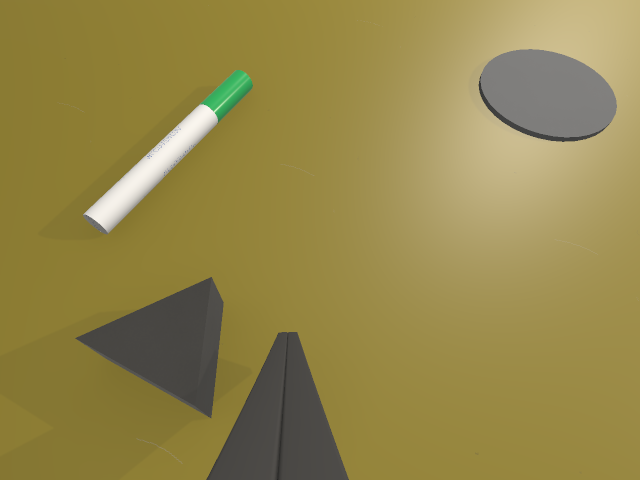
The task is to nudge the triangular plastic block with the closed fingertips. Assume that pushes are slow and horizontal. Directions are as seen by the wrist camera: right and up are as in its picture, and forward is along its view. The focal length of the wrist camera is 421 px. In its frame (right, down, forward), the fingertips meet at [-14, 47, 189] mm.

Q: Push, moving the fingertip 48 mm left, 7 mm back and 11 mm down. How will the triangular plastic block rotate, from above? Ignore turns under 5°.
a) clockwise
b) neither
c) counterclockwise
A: a

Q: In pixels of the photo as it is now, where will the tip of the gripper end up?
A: [175, 374]

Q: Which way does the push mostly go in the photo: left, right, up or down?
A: left

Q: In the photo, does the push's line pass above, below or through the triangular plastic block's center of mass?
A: Below it

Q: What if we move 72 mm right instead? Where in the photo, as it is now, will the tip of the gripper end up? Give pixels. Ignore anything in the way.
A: [448, 345]

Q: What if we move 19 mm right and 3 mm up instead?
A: [329, 337]

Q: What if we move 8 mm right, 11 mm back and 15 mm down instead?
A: [306, 385]

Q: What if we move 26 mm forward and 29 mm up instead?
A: [292, 276]
